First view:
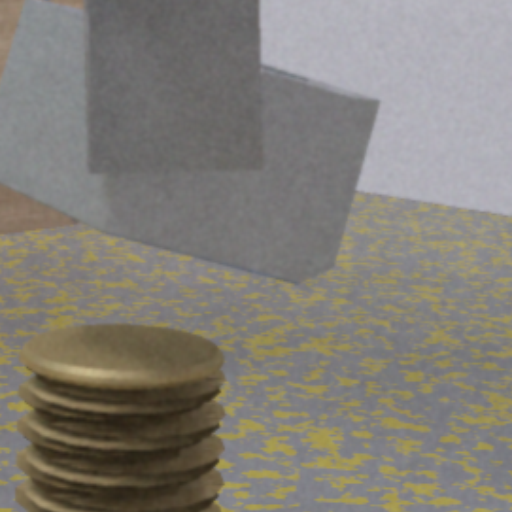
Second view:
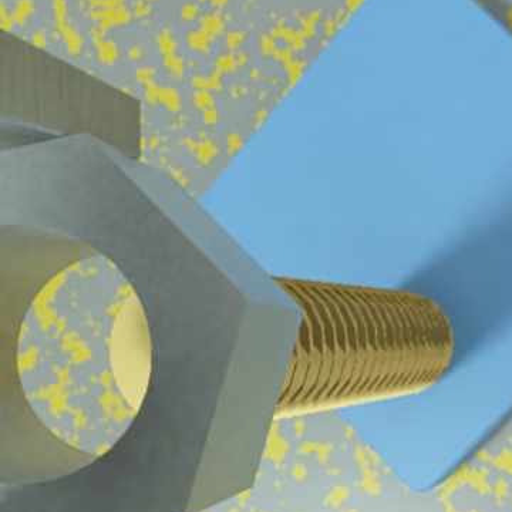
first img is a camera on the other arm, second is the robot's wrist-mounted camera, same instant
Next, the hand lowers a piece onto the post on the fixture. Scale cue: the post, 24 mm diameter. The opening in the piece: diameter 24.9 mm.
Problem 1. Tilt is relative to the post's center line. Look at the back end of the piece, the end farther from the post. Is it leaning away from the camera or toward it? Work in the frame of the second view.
Toward it
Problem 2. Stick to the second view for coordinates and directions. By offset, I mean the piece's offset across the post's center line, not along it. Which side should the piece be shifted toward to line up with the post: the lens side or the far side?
the far side
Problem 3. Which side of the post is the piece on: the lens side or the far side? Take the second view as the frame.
the lens side
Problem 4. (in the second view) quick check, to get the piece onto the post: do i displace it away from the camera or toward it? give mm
away from the camera, 3.6 mm
